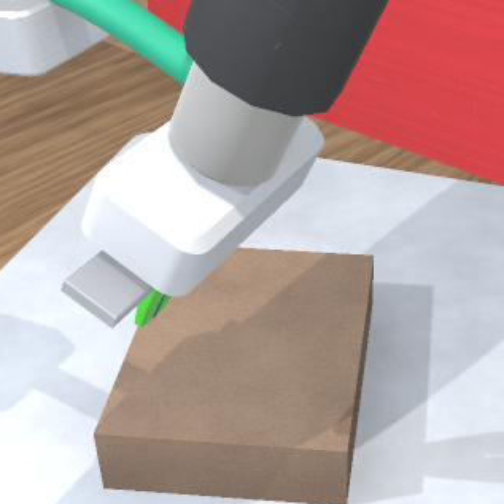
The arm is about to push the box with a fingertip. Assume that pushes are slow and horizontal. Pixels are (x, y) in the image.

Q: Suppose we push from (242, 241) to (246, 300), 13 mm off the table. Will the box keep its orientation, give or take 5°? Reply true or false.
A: true
